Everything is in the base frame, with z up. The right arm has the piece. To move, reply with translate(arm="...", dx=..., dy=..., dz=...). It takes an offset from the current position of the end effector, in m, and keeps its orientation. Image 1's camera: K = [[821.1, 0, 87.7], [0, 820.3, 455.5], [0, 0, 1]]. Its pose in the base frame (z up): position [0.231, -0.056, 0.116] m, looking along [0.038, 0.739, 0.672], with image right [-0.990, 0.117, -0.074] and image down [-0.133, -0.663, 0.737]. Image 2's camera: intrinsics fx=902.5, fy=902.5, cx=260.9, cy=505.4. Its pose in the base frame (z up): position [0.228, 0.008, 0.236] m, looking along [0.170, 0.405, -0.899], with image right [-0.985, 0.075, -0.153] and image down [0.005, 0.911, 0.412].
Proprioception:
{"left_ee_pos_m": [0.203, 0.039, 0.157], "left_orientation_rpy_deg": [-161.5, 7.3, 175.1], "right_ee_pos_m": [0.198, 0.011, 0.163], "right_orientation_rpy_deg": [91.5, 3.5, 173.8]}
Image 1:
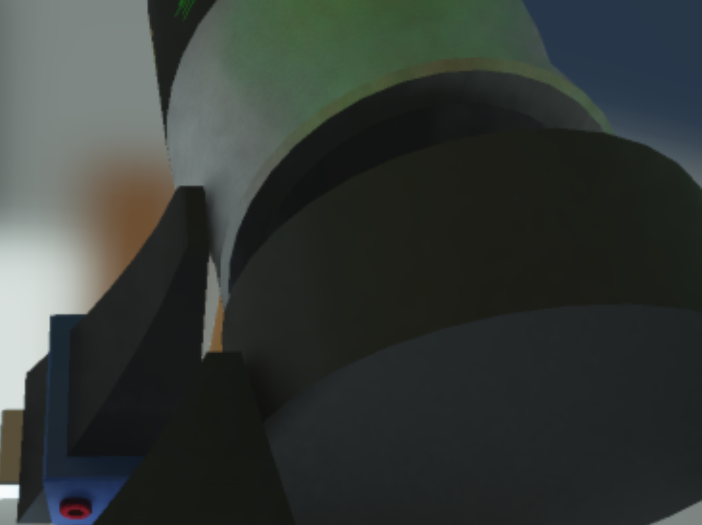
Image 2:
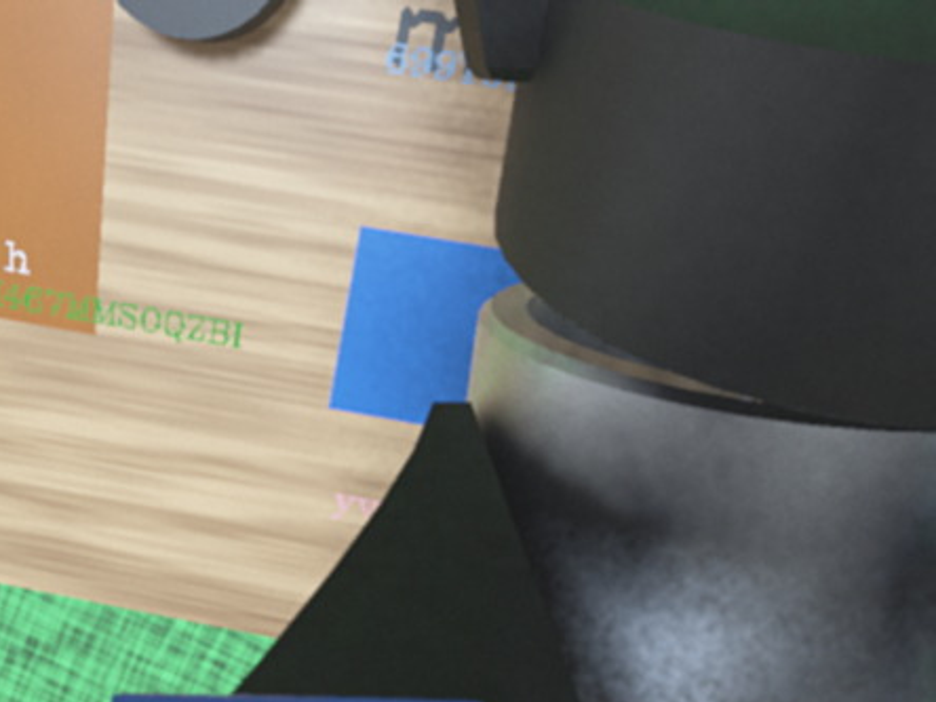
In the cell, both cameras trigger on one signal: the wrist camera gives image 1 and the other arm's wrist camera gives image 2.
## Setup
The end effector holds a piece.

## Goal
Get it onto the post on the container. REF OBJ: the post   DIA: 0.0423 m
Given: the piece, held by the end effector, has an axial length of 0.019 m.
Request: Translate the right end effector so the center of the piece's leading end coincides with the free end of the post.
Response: translate(arm="right", dx=0.003, dy=0.006, dz=-0.002)
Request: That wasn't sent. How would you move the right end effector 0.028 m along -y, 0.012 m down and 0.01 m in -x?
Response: translate(arm="right", dx=-0.010, dy=-0.028, dz=-0.012)
